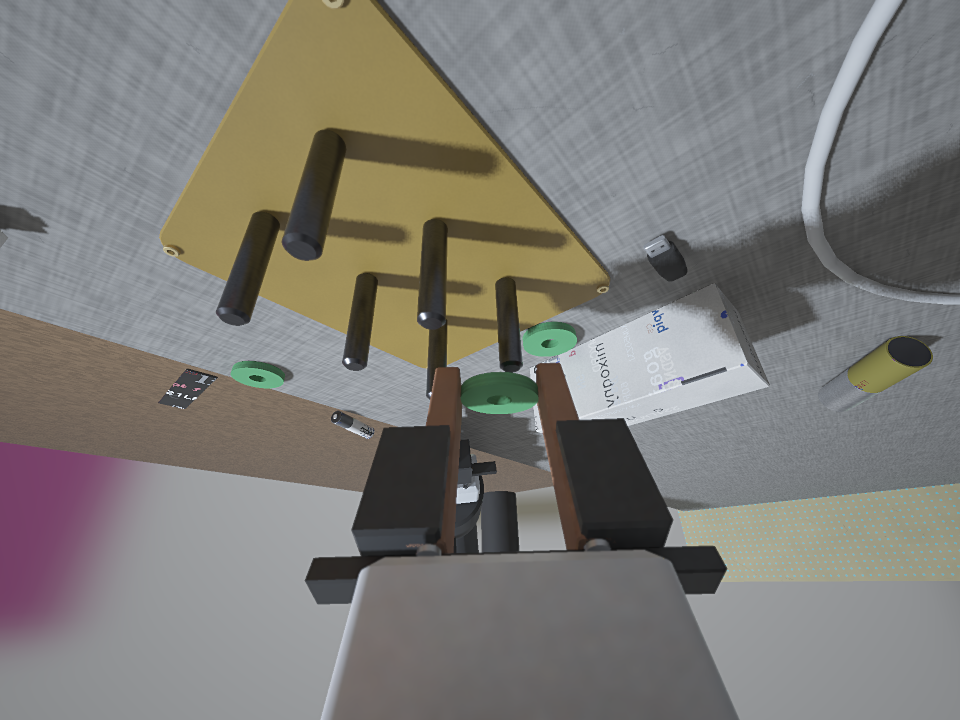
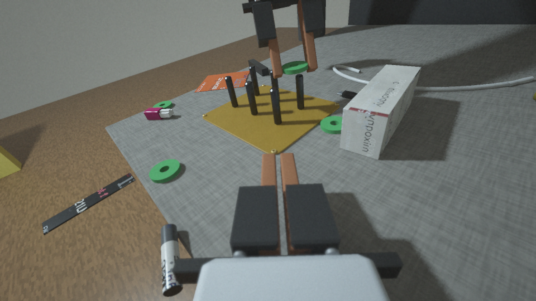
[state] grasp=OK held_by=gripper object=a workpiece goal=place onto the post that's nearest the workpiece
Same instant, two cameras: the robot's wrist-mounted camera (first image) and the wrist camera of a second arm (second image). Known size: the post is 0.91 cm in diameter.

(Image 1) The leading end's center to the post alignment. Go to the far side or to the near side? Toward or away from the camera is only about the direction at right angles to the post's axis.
near side

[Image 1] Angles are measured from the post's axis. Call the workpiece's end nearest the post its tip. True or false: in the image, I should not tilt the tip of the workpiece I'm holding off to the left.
False

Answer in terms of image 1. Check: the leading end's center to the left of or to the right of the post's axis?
left

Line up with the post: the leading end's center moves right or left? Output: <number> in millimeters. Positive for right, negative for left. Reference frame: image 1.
5

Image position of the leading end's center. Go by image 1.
(499, 388)

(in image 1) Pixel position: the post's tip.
(511, 368)

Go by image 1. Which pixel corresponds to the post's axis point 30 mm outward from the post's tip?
(517, 445)

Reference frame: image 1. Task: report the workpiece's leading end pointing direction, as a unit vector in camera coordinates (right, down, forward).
[0.01, -0.88, 0.48]

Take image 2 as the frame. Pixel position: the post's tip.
(299, 74)

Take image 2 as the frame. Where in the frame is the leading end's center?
(294, 69)

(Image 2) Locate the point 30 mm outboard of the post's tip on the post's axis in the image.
(297, 46)

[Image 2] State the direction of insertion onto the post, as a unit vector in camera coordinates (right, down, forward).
[0.14, 0.78, 0.62]

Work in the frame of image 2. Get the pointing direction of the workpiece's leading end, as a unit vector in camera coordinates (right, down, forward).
[0.18, 0.77, 0.62]

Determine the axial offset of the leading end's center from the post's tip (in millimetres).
7 mm

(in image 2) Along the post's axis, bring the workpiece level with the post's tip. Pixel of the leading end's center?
(295, 76)

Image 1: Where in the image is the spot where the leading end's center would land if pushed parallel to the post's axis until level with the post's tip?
(498, 371)

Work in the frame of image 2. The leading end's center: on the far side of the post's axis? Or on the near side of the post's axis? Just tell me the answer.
near side
